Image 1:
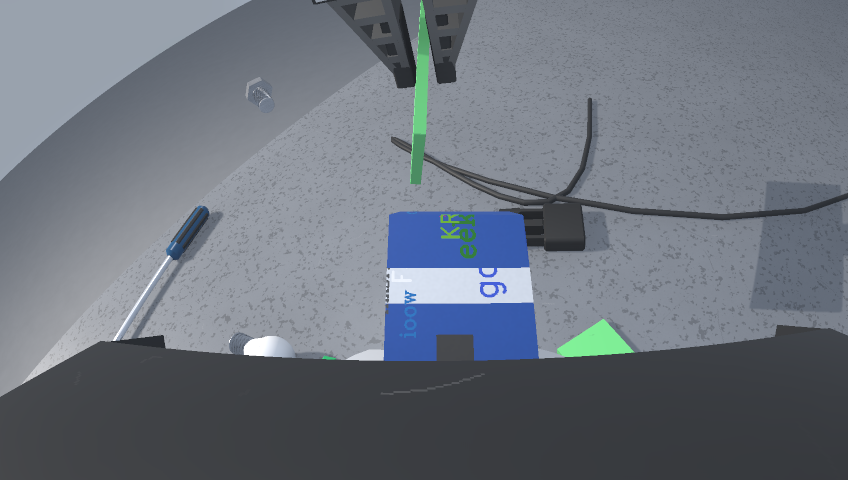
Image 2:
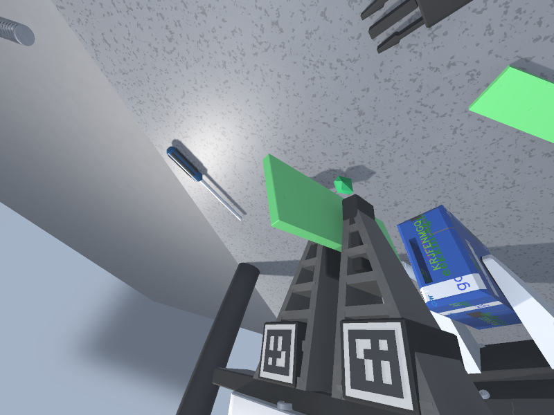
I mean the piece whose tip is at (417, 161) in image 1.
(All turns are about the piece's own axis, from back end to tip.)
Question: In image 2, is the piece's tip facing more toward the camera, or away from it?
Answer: away
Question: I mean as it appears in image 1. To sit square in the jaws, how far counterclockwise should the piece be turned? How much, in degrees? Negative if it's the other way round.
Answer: 12
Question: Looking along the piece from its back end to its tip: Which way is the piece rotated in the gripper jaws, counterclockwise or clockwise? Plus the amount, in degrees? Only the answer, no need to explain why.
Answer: 12° counterclockwise
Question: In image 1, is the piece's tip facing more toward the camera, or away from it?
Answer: toward
